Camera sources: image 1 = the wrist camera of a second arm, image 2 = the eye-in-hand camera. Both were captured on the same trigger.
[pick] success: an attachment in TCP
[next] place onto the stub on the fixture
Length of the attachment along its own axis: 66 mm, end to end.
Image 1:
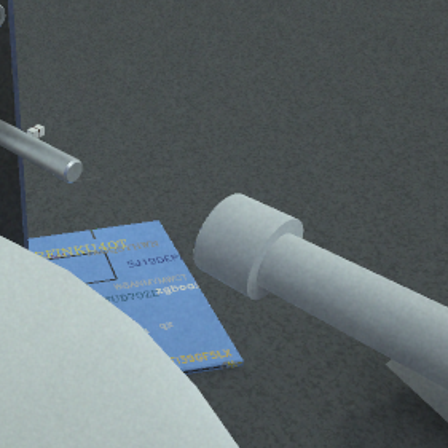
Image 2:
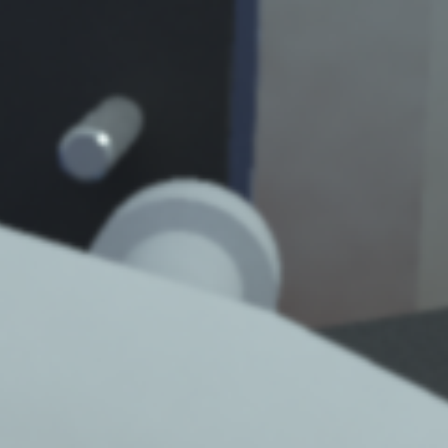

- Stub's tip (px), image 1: [74, 172]
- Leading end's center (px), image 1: [220, 232]
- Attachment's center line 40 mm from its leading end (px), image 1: [432, 340]
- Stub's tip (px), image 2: [85, 155]
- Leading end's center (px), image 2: [186, 273]
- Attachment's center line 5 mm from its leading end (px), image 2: [183, 282]
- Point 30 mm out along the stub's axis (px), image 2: [50, 191]
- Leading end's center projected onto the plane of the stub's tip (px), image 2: [204, 227]
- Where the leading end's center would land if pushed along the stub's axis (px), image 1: [115, 177]
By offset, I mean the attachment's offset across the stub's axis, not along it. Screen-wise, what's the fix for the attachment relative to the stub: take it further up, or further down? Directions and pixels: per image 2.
Take it further up on the screen.
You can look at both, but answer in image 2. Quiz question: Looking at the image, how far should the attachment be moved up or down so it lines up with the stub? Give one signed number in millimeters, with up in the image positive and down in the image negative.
+7.7 mm
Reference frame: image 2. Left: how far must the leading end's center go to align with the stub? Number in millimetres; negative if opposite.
12.7
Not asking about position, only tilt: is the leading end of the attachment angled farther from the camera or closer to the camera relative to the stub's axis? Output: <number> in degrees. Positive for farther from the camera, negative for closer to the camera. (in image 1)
0
